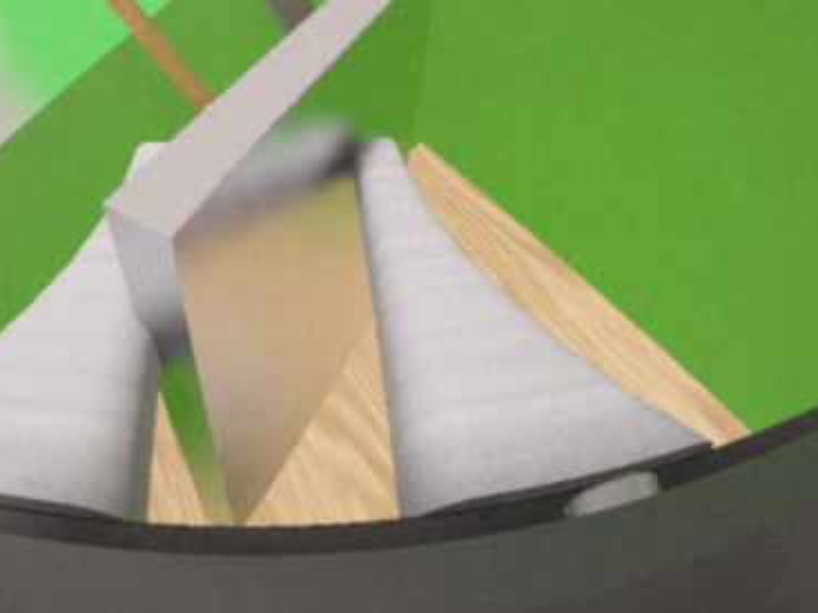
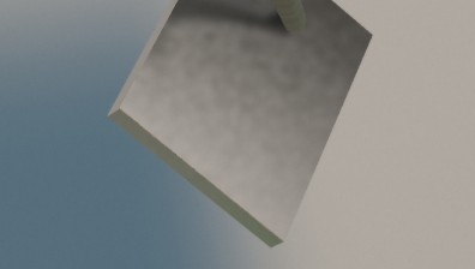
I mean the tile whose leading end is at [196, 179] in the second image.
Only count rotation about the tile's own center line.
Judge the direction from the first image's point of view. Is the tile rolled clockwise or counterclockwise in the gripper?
Clockwise

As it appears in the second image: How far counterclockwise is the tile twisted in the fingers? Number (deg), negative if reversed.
31.1

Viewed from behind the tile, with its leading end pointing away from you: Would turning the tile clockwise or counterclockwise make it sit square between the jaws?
Counterclockwise
